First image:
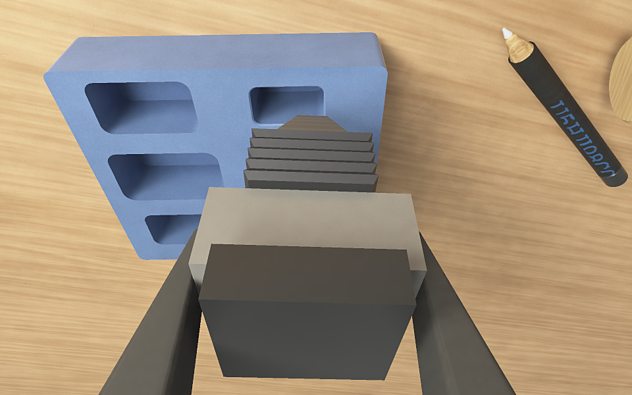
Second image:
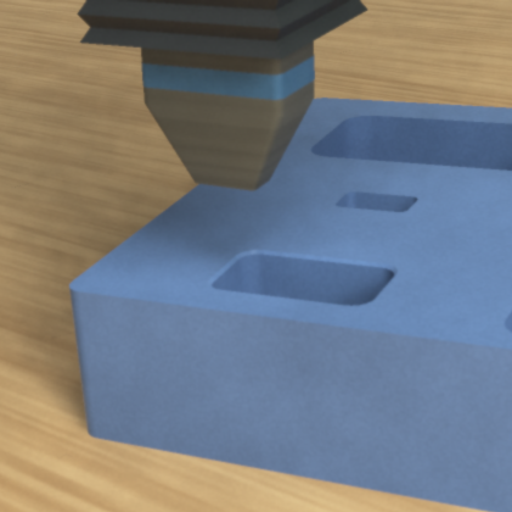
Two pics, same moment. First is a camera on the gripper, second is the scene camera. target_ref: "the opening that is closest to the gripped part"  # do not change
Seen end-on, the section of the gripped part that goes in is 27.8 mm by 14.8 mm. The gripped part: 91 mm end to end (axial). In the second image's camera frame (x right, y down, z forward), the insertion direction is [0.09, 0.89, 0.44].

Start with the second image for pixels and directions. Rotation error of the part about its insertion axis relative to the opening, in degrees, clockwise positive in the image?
+3.0

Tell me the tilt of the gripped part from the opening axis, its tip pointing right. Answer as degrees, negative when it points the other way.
-1.5
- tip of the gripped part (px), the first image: [312, 122]
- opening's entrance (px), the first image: [287, 106]
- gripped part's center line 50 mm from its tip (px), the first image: [309, 218]
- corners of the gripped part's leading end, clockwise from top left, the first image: [296, 114], [328, 116], [327, 129], [296, 128]
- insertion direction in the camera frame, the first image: [-0.02, -0.71, 0.70]
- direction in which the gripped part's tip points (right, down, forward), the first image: [0.00, -0.72, 0.69]
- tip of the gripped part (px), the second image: [232, 181]
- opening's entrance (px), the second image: [302, 276]
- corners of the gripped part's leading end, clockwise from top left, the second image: [193, 183], [211, 171], [271, 179], [254, 191]
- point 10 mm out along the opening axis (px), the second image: [299, 226]
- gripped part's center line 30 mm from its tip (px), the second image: [225, 16]
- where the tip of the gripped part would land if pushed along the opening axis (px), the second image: [239, 281]
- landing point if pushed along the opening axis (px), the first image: [311, 95]

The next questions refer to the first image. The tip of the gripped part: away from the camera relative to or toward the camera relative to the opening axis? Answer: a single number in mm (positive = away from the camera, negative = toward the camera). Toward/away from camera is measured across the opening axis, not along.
-6
